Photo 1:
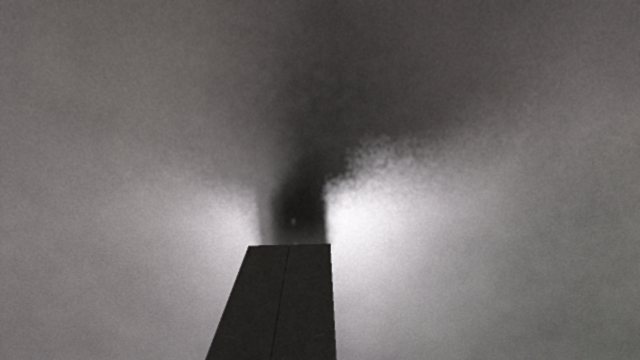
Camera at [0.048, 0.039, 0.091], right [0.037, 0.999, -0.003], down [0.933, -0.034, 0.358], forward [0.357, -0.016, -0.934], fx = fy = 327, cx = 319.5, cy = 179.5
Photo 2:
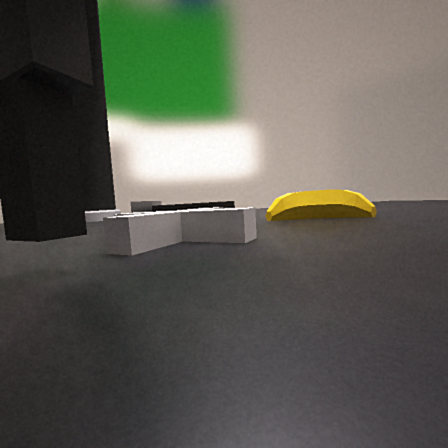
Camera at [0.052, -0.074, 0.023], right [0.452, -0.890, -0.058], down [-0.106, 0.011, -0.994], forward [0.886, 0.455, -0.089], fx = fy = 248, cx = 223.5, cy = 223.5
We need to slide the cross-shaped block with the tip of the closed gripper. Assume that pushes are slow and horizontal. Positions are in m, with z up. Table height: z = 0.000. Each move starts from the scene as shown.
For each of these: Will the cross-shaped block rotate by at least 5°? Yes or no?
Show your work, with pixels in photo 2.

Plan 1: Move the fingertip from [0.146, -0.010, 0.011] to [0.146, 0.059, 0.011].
Center of mass: [178, 225]
Path: [194, 230] to [96, 230]
Looking along the push, its line passes 0.039 m left of the center of mass.
Pushing on the left turns it clockwise.
Answer: Yes

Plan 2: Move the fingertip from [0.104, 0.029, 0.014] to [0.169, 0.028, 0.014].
Center of mass: [178, 225]
Path: [47, 237] to [162, 221]
Looking along the push, its line passes 0.001 m right of the center of mass.
That leaves almost no lever to turn it.
Answer: No

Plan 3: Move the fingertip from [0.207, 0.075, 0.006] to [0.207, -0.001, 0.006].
Center of mass: [178, 225]
Path: [150, 226] to [232, 225]
Looking along the push, its line passes 0.022 m left of the center of mass.
Pushing on the left turns it clockwise.
Answer: Yes

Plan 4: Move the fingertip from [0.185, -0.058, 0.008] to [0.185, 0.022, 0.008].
Center of mass: [178, 225]
Path: [316, 226] to [187, 227]
The line of the push goes through the center of mass.
That leaves almost no lever to turn it.
Answer: No

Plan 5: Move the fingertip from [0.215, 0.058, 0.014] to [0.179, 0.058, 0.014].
Center of mass: [178, 225]
Path: [171, 215] to [138, 219]
Looking along the push, its line passes 0.029 m right of the center of mass.
Pushing on the right turns it counterclockwise.
Answer: Yes
